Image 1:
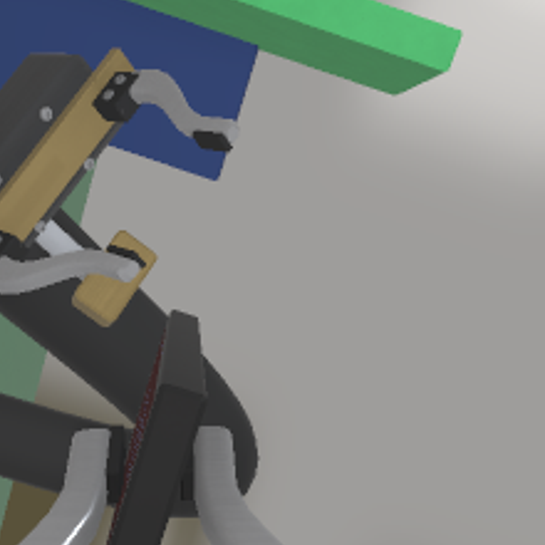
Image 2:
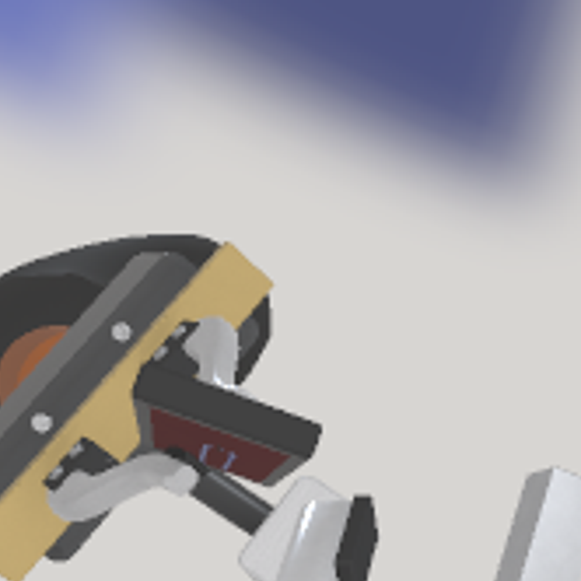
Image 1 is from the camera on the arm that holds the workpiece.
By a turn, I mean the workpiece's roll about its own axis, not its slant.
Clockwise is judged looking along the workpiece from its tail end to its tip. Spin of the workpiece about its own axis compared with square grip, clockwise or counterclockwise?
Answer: Clockwise
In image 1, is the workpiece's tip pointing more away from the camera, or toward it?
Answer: Away
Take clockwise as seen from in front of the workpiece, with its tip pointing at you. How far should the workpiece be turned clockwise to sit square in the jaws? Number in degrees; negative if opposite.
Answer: +19.1
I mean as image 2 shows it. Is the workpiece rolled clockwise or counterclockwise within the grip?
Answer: Counterclockwise
